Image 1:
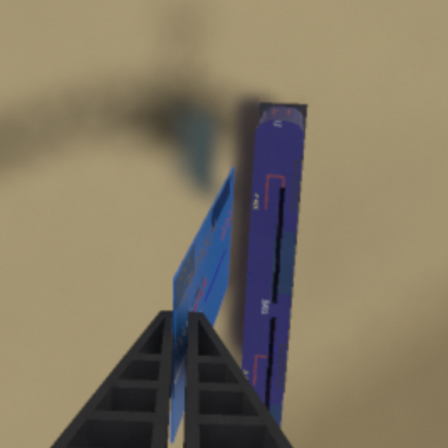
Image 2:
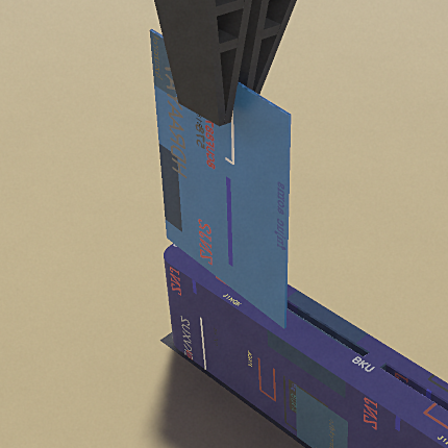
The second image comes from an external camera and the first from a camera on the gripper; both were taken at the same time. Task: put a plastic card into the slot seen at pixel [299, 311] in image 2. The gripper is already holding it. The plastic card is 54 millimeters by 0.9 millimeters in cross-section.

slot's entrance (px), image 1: (278, 246)
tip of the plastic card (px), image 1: (230, 227)
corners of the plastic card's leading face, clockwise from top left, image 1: (232, 169), (234, 169), (228, 281), (226, 281)
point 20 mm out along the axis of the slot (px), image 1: (276, 265)
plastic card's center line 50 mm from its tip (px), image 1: (203, 293)
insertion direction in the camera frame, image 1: [0.17, -0.21, 0.96]
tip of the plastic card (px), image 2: (223, 281)
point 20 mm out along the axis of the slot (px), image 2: (298, 266)
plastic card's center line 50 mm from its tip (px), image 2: (219, 167)
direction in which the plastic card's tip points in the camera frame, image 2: [0.10, 0.72, 0.68]
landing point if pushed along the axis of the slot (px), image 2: (226, 322)
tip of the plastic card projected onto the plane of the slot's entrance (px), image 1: (235, 213)

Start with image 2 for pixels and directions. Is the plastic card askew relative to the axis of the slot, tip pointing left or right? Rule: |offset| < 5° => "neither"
neither

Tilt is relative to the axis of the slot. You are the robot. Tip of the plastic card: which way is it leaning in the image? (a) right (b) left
b

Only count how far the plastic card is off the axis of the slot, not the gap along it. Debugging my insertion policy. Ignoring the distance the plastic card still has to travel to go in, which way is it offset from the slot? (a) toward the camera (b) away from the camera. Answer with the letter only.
a

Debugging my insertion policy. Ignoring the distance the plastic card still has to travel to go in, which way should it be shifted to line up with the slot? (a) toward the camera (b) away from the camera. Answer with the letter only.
b

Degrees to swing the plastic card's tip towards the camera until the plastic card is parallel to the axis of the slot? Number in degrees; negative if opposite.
6

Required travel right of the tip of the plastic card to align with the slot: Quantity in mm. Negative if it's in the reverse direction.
24

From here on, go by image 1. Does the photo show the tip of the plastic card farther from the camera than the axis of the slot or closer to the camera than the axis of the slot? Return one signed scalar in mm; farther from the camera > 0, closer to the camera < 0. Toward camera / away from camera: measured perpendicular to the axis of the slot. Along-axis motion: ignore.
-11

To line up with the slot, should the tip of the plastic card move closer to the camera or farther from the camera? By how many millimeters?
farther, 11 mm
